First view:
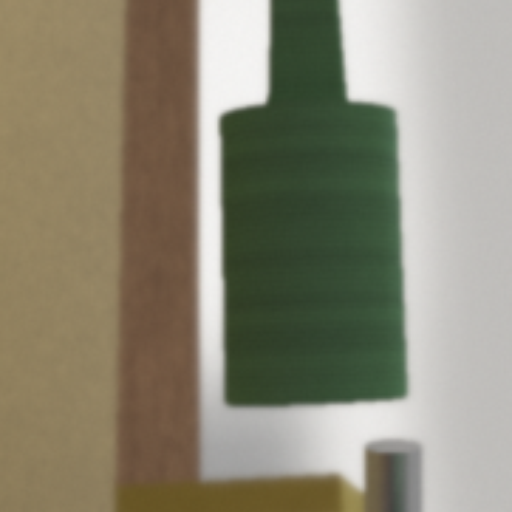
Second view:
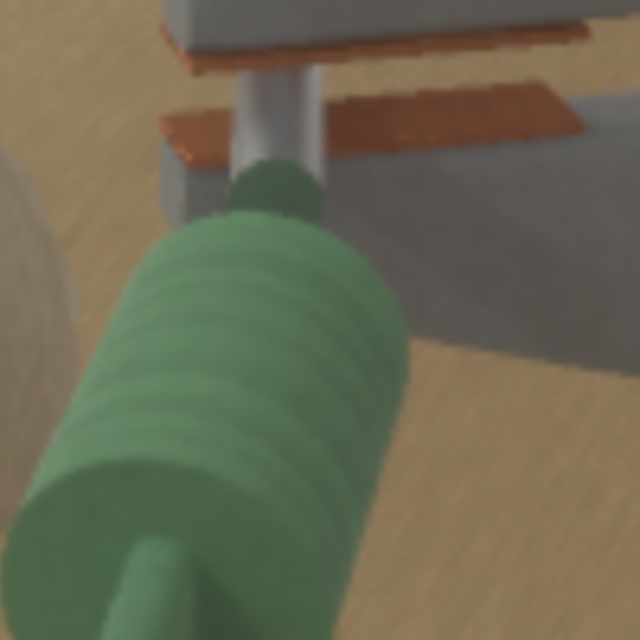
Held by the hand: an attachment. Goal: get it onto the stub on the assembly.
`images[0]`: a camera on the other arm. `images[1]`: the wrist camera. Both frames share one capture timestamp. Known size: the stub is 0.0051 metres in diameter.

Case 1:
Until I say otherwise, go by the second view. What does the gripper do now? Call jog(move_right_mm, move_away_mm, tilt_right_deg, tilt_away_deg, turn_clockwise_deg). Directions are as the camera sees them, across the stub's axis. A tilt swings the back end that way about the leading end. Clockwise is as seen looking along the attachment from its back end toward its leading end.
jog(0.4, -6.5, 10, -2, 0)
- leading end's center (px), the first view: [316, 402]
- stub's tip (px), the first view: [393, 445]
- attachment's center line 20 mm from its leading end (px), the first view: [309, 170]
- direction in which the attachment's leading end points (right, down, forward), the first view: [0.04, 0.99, -0.15]
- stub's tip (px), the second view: [275, 201]
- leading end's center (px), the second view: [264, 341]
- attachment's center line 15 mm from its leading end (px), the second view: [206, 492]
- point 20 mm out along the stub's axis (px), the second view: [270, 382]
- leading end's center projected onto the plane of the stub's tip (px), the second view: [265, 310]
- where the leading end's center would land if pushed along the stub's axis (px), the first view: [316, 444]
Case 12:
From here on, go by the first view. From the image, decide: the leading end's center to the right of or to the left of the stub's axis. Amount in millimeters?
6.5 mm left
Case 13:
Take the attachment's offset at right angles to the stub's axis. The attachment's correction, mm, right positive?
6.5 mm
